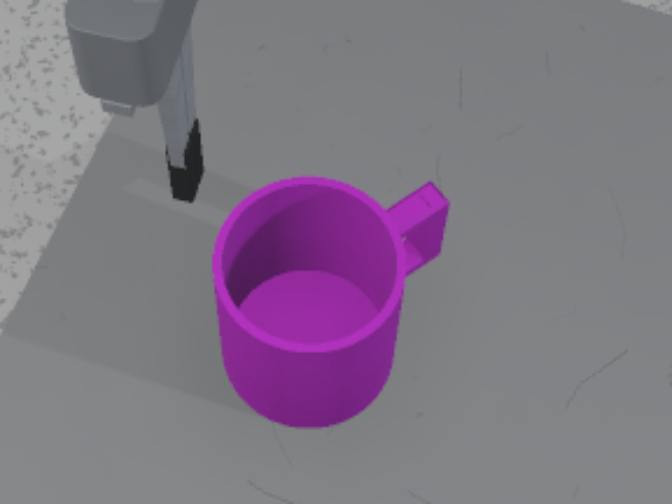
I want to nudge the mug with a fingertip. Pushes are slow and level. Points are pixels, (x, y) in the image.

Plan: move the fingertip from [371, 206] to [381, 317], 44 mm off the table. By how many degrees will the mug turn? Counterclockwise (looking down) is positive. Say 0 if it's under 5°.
-39
